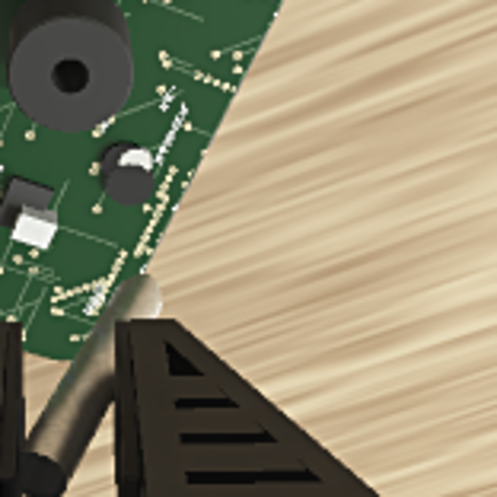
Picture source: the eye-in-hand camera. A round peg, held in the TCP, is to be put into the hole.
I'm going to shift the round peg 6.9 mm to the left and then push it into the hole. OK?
Not yet. Swing the round peg's tail end 19° to the right and 4° further from the camera, pivoting on its tip. Then make that move, and slide it straight in.
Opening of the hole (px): (70, 76)
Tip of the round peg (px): (146, 285)
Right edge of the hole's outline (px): (89, 75)
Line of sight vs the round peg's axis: 34°
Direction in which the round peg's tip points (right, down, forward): [0.30, -0.44, 0.85]
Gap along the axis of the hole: 51.1 mm
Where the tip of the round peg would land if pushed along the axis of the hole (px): (122, 69)
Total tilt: 20°
